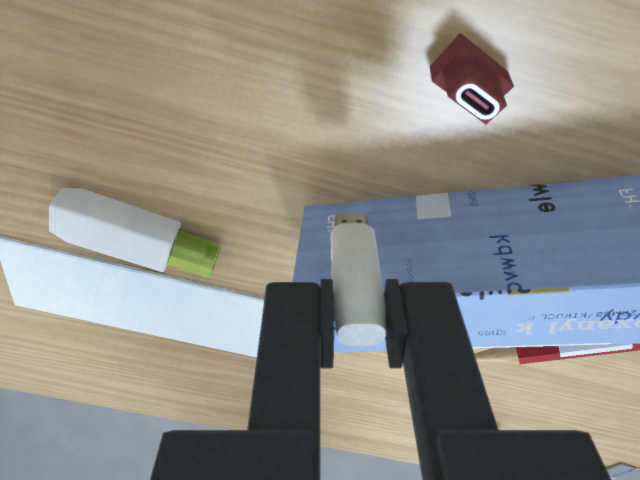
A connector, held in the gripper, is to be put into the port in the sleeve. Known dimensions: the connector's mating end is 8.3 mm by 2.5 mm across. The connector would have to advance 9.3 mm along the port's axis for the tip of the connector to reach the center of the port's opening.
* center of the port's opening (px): (477, 102)
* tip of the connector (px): (351, 217)
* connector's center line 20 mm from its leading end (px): (355, 270)
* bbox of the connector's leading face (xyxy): [334, 213, 367, 221]
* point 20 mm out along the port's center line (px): (492, 156)
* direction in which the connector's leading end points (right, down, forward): [0.00, -0.61, 0.79]
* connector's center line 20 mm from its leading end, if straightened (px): (347, 279)
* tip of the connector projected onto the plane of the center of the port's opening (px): (352, 193)
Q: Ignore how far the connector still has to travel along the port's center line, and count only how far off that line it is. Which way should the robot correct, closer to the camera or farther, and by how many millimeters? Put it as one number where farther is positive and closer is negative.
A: -23 mm
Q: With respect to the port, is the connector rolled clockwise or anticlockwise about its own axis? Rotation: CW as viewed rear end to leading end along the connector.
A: anticlockwise
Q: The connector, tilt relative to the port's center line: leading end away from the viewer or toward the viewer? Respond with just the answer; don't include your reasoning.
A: away
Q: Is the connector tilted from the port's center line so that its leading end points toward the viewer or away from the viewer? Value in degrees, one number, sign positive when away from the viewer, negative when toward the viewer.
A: 7
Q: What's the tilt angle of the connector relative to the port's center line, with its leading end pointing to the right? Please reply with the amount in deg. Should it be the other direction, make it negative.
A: -6
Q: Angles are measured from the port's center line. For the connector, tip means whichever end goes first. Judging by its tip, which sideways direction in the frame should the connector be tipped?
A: Right
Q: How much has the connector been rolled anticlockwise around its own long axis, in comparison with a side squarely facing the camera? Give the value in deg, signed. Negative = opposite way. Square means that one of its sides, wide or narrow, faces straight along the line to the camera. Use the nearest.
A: -6
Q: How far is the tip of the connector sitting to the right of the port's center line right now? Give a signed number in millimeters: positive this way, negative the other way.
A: -31
